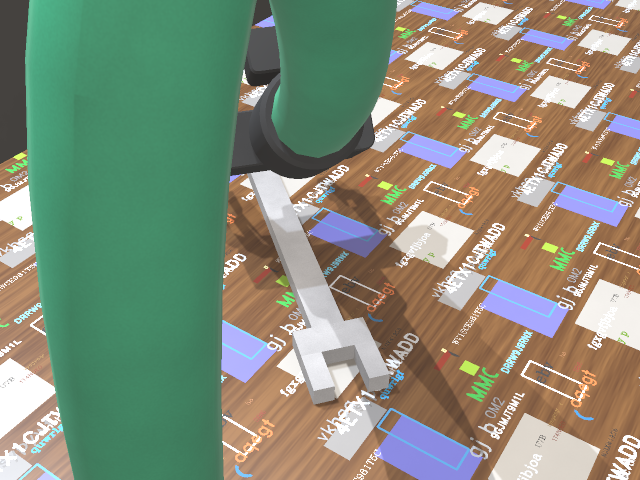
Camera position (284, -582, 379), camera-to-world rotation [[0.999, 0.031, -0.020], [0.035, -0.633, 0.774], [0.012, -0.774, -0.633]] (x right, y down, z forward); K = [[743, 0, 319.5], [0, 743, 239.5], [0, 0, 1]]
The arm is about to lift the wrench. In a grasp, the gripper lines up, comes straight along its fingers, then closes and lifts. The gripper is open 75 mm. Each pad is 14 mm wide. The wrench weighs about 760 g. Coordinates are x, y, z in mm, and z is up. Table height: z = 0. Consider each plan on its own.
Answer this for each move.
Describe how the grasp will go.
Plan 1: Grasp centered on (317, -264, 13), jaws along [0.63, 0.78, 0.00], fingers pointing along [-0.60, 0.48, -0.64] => It slips out of the fingers as they lift.
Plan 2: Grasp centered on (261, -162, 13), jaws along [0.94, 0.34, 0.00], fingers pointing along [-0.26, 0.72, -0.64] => It's held firmly, and lifts cleanly.
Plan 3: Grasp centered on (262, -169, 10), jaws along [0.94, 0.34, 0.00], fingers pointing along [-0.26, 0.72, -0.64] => It's held firmly, and lifts cleanly.
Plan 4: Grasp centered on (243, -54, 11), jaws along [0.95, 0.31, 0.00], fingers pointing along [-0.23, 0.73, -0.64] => It swings in the fingers, since they grip too far from its center of mass.
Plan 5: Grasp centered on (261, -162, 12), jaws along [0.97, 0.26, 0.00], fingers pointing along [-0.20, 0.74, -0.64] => It's held firmly, and lifts cleanly.
